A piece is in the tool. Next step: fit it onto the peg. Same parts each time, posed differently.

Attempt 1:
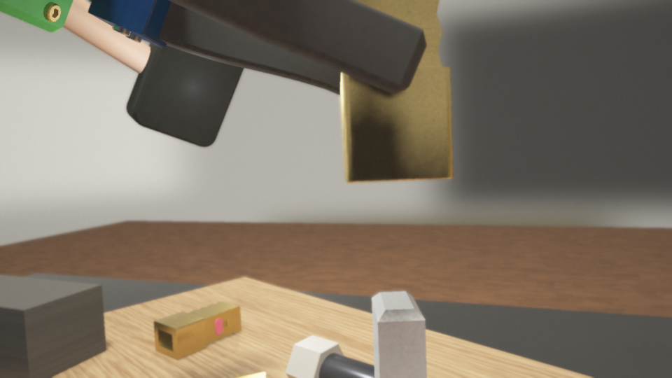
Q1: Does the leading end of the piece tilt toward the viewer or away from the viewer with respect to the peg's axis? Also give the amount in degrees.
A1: 0.0°
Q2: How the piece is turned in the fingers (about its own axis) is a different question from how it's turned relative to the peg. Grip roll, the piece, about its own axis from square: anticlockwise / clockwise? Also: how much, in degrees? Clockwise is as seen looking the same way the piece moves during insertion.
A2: 0.0°
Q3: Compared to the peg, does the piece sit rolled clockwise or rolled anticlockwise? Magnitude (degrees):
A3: 0.0°
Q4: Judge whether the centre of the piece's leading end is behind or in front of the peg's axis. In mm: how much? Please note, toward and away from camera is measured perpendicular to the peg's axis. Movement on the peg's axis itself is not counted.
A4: 0 mm
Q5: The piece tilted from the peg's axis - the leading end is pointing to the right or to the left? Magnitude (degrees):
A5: 0.0°
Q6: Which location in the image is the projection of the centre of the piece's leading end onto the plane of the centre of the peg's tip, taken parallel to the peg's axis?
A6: [396, 299]
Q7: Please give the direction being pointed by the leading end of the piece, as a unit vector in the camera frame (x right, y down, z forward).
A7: [0.04, 1.00, 0.06]
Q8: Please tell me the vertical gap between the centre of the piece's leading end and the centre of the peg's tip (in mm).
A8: 30

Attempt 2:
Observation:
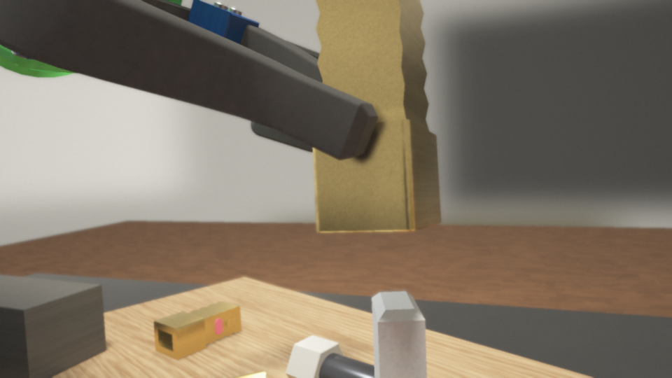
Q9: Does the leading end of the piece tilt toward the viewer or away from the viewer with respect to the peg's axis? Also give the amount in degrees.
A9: 6.4° toward
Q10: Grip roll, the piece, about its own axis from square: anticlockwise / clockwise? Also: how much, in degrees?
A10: 0.3° anticlockwise
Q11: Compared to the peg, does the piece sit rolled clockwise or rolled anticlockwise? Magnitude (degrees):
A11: 23.8° clockwise
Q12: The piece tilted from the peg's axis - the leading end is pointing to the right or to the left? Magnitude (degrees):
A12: 0.9° right
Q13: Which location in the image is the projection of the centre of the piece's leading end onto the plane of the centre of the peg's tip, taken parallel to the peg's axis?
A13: [385, 300]
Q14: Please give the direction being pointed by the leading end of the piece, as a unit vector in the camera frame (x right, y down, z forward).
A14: [0.04, 1.00, -0.05]
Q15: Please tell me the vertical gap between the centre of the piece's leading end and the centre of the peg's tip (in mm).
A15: 18

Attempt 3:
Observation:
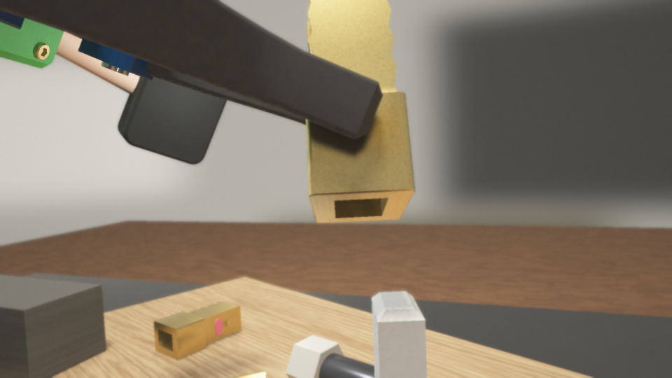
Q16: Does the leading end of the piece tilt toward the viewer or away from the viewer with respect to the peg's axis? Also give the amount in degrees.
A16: 20.1° toward
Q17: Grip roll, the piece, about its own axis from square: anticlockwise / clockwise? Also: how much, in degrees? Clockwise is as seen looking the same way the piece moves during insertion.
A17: 0.1° anticlockwise
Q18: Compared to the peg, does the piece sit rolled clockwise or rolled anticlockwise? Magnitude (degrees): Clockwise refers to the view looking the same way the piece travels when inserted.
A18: 0.0°
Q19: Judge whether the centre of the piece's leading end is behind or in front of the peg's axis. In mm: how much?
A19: 1 mm in front
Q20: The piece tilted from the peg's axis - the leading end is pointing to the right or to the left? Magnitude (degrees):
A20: 2.2° right
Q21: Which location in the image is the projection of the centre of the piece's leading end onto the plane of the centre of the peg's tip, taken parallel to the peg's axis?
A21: [363, 301]
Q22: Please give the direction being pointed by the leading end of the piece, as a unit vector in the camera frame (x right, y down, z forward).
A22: [0.05, 0.96, -0.29]
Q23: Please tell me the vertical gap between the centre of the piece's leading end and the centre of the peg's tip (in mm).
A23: 22

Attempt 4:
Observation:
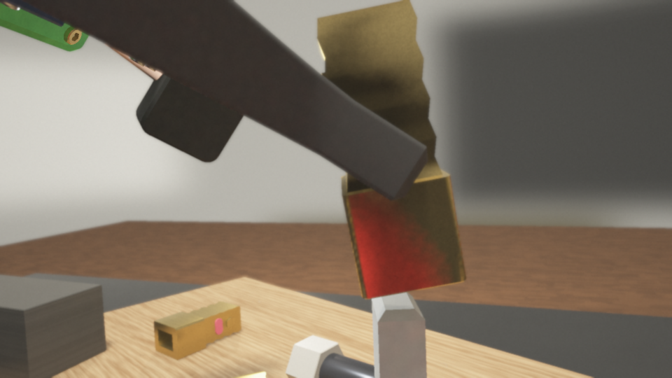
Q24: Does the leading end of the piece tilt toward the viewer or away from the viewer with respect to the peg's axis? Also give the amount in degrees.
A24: 6.4° away
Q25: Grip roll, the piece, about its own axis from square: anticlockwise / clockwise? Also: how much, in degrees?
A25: 0.4° clockwise
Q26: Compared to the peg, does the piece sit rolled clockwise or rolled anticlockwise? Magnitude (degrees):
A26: 0.9° clockwise
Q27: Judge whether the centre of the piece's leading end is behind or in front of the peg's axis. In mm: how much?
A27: 0 mm
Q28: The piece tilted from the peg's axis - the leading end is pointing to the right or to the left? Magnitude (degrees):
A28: 8.0° right
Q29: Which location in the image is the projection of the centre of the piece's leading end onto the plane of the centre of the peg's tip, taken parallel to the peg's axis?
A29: [406, 299]
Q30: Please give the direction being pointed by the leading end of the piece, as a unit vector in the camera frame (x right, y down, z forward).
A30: [0.19, 0.97, 0.15]
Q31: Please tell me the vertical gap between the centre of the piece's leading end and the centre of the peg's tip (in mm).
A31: 8

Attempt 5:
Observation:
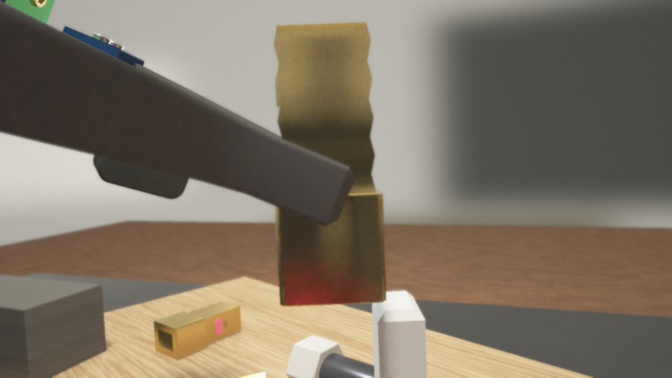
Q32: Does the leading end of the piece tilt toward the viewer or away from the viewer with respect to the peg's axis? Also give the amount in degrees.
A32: 0.0°
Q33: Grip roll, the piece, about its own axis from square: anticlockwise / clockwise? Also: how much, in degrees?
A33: 0.0°
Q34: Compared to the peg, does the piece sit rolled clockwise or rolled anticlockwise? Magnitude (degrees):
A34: 0.8° anticlockwise
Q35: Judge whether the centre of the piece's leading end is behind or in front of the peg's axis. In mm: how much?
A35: 2 mm in front
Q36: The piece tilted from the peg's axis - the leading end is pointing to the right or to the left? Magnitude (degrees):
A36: 0.0°
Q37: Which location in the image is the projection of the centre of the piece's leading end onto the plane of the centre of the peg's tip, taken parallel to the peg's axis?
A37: [333, 303]
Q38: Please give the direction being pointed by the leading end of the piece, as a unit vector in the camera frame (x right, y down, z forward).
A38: [0.04, 1.00, 0.06]
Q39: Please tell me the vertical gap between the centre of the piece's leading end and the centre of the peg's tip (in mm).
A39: 4

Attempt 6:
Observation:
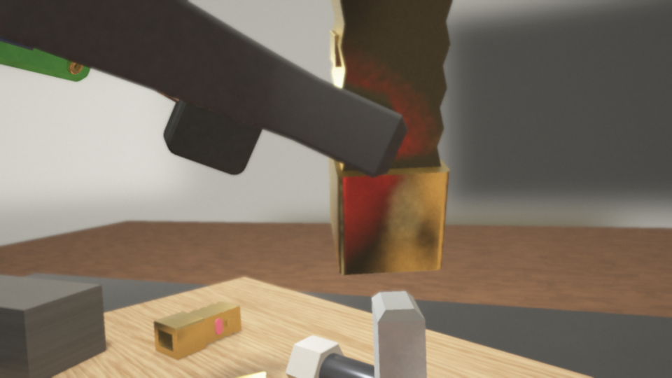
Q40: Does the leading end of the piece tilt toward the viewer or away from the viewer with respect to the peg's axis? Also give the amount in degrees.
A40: 18.7° away
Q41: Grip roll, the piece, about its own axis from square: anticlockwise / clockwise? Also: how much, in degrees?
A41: 12.2° anticlockwise
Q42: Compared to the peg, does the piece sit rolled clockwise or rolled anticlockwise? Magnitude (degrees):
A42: 4.1° anticlockwise
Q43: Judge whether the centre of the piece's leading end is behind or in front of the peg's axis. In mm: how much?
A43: 1 mm behind
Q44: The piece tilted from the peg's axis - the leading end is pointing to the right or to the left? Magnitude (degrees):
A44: 3.2° left
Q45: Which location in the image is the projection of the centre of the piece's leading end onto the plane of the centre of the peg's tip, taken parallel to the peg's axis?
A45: [382, 298]
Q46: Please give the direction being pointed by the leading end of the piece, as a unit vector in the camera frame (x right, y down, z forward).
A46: [0.02, 0.92, 0.38]
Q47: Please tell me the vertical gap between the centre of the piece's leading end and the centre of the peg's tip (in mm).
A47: 15

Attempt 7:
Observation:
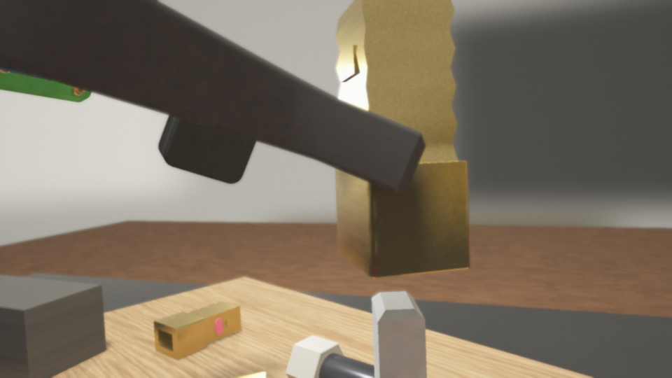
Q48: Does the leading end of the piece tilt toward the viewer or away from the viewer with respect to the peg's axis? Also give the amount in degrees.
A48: 0.0°
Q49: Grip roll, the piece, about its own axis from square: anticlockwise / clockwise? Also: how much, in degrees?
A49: 18.8° anticlockwise
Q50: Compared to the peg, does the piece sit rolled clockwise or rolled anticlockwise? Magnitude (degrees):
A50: 13.7° anticlockwise
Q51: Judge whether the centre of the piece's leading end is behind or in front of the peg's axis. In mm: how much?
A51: 2 mm in front
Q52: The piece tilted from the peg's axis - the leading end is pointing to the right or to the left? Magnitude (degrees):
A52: 0.0°
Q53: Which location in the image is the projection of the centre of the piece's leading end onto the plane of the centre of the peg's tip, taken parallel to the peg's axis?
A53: [399, 302]
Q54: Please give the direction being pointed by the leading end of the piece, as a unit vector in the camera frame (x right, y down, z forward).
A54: [0.04, 1.00, 0.06]
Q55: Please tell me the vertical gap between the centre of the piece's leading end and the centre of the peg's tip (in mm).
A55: 10

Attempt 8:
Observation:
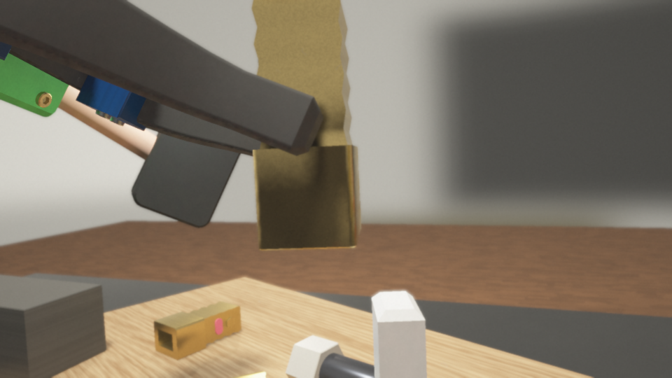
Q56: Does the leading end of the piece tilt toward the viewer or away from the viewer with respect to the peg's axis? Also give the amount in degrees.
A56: 0.3° toward
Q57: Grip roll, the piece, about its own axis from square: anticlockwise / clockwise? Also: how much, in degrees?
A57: 0.0°
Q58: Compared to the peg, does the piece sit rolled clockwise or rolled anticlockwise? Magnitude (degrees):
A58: 5.3° clockwise
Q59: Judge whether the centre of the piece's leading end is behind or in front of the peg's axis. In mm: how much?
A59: 6 mm behind
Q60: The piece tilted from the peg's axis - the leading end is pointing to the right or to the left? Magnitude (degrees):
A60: 0.5° right
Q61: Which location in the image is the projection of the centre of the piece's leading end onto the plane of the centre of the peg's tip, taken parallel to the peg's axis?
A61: [317, 294]
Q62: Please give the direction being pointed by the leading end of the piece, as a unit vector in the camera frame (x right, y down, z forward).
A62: [0.05, 1.00, 0.06]
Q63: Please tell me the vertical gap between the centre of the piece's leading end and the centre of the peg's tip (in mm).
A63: 15
